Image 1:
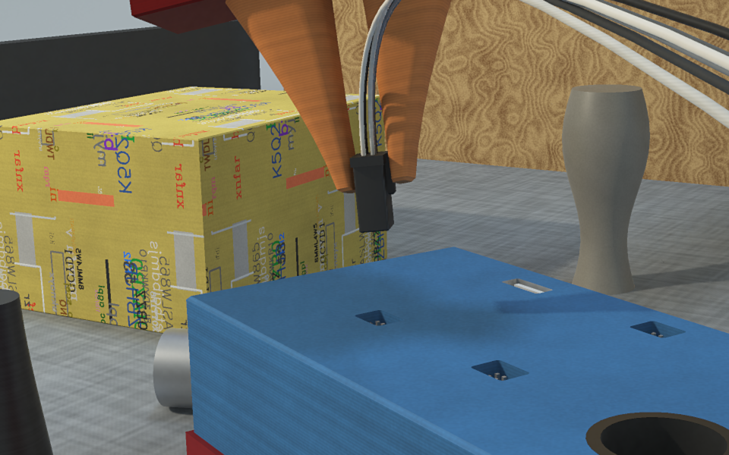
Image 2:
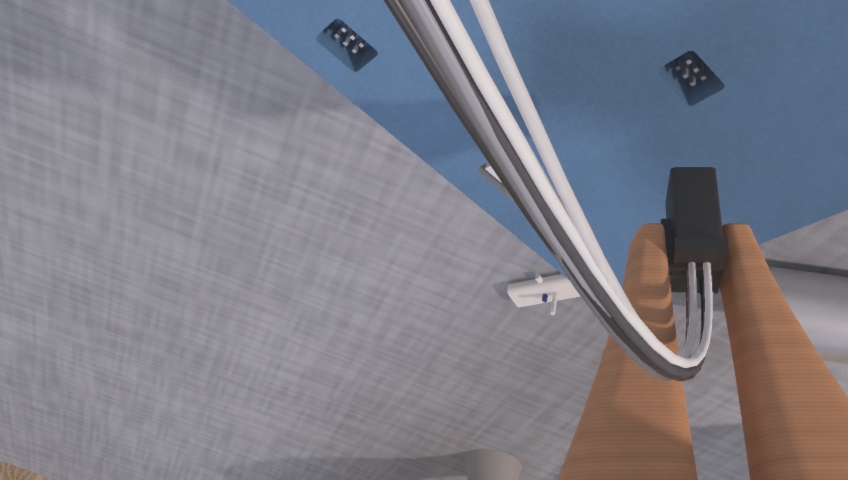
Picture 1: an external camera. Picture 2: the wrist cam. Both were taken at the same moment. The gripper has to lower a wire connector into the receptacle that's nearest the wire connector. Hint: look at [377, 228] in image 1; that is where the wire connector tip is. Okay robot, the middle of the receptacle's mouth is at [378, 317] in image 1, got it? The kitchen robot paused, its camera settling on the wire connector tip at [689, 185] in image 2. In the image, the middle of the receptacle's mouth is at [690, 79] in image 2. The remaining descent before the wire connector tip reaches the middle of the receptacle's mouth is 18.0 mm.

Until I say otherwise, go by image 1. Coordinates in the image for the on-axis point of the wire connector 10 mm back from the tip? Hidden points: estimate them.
[372, 182]

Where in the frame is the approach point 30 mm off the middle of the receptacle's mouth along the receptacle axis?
[375, 178]

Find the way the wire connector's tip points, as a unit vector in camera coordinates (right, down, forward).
[0.10, 0.99, 0.13]

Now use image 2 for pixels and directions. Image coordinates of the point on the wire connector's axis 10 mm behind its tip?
[694, 238]

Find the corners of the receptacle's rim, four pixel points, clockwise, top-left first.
[654, 71], [691, 48], [727, 87], [689, 107]

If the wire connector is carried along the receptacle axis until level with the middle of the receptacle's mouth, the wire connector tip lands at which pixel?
[691, 108]

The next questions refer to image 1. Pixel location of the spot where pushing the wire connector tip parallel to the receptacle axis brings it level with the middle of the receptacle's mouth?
[379, 309]

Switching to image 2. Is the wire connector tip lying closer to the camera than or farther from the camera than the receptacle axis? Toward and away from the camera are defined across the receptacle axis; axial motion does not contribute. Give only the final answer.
Farther

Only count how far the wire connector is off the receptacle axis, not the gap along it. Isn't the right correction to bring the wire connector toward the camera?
Yes

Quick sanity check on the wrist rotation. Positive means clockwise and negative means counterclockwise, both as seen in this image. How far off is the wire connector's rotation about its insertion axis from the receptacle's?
41°

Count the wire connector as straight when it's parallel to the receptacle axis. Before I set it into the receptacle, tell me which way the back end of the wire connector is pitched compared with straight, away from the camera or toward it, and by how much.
Away from the camera by 5°

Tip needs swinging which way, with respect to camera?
Away from the camera.

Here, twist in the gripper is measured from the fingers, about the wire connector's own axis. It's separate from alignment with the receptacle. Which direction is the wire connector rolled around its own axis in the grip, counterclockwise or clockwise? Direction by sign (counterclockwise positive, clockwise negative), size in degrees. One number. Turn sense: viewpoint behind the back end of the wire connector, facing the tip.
8

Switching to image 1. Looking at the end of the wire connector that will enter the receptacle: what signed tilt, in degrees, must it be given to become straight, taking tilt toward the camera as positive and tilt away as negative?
-5°

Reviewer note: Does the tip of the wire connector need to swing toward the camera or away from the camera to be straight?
The tip needs to swing 5° away from the camera.
